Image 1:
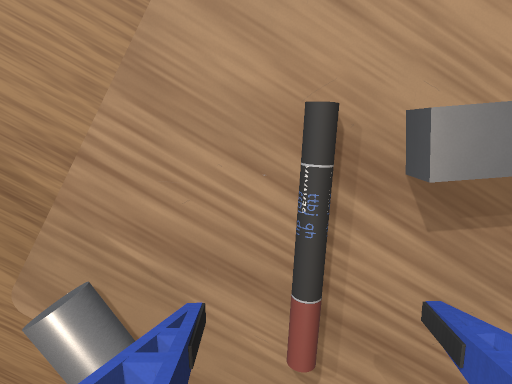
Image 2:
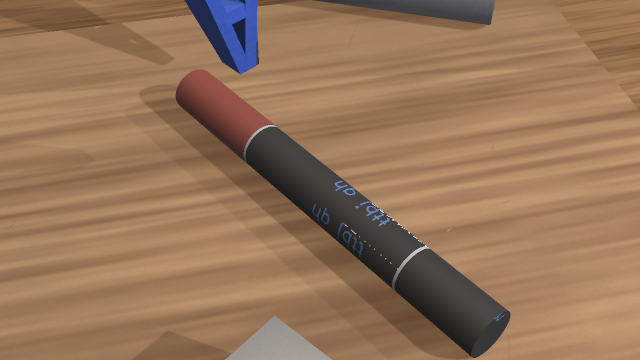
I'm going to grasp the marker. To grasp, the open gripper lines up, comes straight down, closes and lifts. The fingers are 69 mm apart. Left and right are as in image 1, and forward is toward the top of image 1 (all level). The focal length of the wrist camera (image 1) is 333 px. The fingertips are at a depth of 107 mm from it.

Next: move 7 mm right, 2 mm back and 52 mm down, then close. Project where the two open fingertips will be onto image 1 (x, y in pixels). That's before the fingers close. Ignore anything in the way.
(238, 256) and (383, 255)

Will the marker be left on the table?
Yes.

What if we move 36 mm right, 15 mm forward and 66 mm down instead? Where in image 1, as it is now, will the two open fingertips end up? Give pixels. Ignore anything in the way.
(296, 215) and (434, 213)
